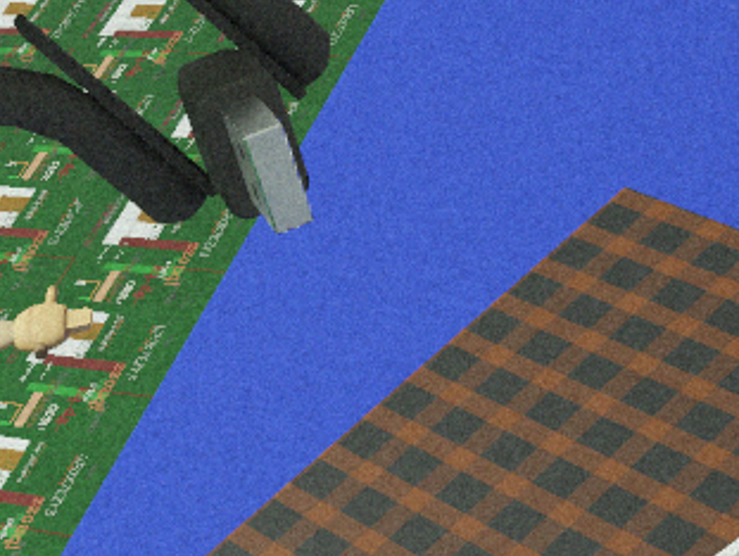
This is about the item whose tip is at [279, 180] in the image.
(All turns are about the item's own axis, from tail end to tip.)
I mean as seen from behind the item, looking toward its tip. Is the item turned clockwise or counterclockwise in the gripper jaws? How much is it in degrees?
Counterclockwise, 28°
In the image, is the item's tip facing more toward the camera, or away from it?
Toward
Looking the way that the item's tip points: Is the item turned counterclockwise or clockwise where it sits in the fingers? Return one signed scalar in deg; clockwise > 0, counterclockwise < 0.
-28
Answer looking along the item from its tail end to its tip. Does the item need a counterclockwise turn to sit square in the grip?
No
